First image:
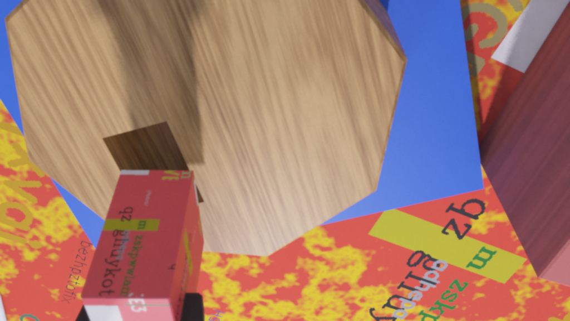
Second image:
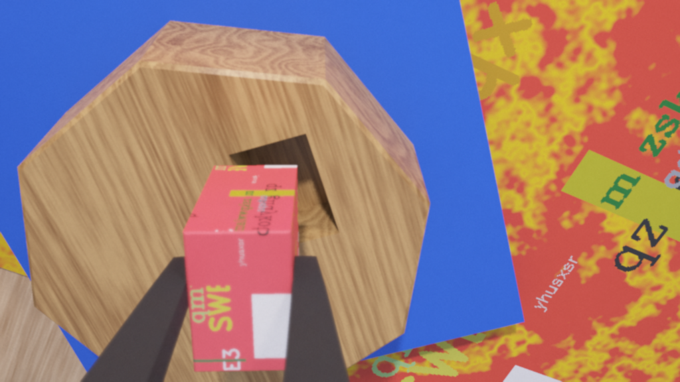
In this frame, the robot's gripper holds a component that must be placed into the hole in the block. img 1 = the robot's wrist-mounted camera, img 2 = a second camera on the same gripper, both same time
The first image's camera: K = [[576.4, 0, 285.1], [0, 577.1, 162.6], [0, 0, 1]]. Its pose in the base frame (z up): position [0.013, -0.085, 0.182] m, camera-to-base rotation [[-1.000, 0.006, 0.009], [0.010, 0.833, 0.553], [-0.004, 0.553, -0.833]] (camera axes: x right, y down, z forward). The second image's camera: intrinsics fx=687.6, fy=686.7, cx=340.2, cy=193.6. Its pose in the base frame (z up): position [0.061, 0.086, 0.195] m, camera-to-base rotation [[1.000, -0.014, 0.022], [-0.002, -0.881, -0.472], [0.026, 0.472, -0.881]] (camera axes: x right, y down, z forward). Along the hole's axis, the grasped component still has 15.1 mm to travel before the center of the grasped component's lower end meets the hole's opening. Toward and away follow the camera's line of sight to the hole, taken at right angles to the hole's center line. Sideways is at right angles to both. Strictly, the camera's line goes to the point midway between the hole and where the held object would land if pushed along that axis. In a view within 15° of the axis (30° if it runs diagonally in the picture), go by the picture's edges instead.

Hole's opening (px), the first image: (155, 171)
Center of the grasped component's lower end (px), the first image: (165, 207)
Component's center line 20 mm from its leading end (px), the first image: (151, 269)
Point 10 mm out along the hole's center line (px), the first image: (147, 192)
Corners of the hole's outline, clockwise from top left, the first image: (102, 138), (166, 121), (204, 201), (144, 216)
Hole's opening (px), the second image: (285, 195)
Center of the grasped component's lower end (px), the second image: (258, 223)
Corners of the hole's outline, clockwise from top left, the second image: (228, 154), (305, 133), (339, 232), (267, 251)
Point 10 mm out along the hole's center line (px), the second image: (284, 215)
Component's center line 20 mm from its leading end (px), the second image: (249, 261)
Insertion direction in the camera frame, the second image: [-0.03, -0.47, 0.88]
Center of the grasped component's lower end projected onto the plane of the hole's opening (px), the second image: (263, 191)
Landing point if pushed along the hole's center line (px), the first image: (174, 174)

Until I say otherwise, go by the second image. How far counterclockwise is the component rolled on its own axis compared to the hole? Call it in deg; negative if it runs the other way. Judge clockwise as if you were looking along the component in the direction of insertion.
-16.4

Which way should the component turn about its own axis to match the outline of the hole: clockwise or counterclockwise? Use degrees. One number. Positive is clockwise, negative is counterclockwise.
-16.4

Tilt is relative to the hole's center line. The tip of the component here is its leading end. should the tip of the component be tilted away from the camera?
no

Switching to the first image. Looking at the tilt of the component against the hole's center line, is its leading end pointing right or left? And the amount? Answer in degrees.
2.7° left

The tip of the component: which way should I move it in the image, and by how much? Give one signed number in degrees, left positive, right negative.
-2.7°
